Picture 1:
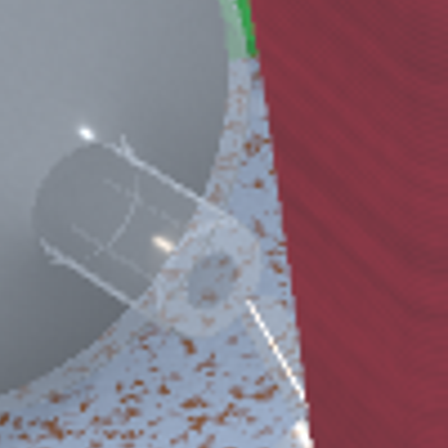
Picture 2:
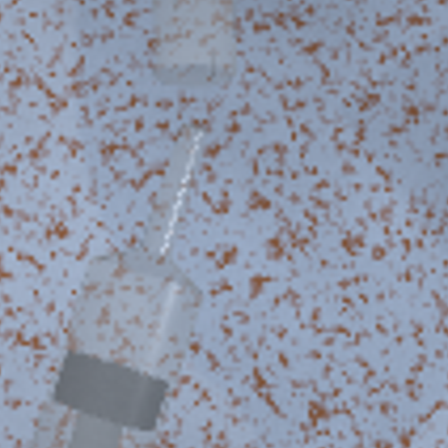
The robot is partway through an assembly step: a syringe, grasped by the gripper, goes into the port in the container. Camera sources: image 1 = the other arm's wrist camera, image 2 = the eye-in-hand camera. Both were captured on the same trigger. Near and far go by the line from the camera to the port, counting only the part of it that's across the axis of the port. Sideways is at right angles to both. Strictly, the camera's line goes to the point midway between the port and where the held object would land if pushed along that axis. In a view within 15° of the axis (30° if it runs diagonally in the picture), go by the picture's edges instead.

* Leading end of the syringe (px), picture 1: (261, 312)
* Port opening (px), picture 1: (212, 281)
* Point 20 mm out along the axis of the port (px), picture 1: (371, 382)
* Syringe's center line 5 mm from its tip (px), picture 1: (284, 351)
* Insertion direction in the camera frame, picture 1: [-0.69, -0.39, 0.60]
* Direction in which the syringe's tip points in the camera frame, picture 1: [-0.45, -0.61, 0.65]
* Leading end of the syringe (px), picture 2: (194, 127)
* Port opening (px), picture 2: (195, 76)
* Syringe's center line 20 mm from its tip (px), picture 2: (145, 282)
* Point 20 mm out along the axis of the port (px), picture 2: (197, 235)
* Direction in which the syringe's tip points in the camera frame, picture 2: [0.31, -0.95, -0.05]
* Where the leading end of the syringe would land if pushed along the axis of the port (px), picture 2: (193, 75)
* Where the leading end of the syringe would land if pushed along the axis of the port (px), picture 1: (210, 280)
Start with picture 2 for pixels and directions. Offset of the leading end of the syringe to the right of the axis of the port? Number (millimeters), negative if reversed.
-0.2
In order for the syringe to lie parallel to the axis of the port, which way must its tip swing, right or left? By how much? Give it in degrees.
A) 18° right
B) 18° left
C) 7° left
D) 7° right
B
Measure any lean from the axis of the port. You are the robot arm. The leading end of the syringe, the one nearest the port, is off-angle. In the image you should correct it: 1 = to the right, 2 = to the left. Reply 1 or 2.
2
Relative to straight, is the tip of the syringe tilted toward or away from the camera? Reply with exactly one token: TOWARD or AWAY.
TOWARD
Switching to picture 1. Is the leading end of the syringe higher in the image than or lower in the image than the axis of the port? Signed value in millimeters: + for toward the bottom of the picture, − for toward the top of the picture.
0.0
